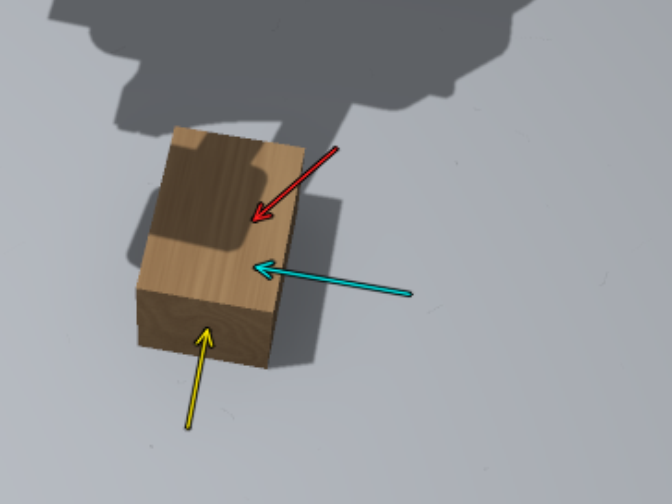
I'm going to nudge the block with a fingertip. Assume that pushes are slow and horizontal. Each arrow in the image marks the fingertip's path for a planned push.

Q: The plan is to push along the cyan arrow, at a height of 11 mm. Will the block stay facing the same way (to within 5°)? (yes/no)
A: yes
